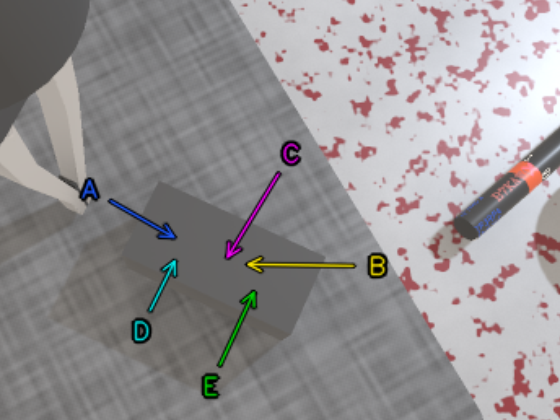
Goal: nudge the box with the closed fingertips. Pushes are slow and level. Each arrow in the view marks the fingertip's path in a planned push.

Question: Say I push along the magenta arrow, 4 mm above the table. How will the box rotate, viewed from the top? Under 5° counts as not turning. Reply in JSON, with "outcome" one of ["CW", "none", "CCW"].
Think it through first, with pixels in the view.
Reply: The push goes from [278, 173] to [227, 256].
In the view, it goes mostly down.
The center of mass is at [222, 263]. Projected to the push's height, it's at [221, 268].
The push's line passes through the center of mass.
Pushing down, through the center of mass, slides it with almost no turn.
Answer: {"outcome": "none"}
